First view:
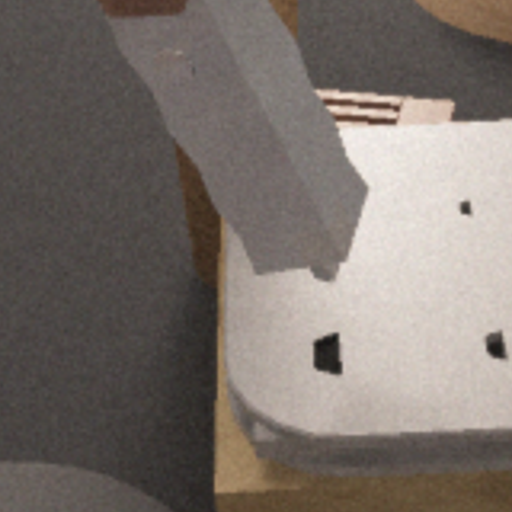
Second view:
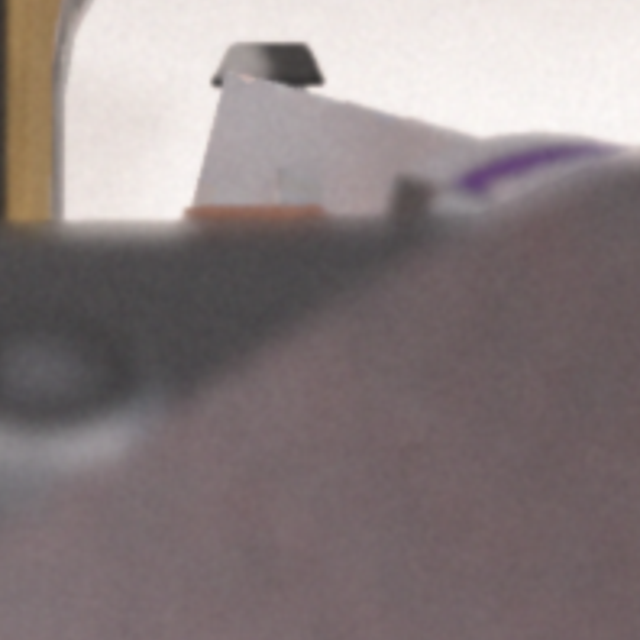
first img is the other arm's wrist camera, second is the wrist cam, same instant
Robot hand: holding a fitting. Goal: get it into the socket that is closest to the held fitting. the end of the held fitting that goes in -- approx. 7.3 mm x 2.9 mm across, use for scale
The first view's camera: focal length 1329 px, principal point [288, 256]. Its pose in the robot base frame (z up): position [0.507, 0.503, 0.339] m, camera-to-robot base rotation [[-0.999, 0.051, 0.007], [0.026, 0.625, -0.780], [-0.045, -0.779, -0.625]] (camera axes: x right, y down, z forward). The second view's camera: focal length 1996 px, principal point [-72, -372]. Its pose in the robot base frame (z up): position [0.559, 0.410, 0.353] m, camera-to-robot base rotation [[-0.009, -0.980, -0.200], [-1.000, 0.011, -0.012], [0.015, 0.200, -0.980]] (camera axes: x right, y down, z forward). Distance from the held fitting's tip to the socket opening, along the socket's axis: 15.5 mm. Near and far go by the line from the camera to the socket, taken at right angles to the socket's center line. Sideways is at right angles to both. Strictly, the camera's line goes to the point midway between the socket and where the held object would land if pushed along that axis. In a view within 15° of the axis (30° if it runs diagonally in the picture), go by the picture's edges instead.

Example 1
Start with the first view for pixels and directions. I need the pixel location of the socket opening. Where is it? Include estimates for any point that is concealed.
[327, 354]
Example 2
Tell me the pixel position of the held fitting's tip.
[330, 262]
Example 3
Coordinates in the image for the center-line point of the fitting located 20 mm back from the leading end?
[254, 124]
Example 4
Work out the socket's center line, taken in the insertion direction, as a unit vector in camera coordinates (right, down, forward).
[0.04, 0.78, 0.63]
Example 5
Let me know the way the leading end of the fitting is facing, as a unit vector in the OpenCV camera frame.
[0.41, 0.71, 0.57]
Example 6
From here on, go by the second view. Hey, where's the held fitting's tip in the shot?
[285, 187]
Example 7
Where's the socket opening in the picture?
[268, 65]
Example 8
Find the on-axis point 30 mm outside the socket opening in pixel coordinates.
[374, 308]
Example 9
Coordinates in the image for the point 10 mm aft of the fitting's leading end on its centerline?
[322, 206]
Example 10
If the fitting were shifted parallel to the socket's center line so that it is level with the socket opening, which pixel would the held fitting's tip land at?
[241, 75]
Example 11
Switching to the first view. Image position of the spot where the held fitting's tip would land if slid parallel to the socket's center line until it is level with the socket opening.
[333, 364]
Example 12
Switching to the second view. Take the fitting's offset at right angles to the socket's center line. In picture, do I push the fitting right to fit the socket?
Yes
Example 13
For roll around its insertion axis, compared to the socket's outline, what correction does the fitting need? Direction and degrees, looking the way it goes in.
Counterclockwise 17°
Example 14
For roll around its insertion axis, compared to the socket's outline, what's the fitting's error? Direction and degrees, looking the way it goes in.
Clockwise 17°
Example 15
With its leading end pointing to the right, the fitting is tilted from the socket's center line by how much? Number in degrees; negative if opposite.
-9
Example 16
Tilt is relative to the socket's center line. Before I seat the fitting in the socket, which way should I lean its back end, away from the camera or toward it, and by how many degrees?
Away from the camera, by 20 degrees.
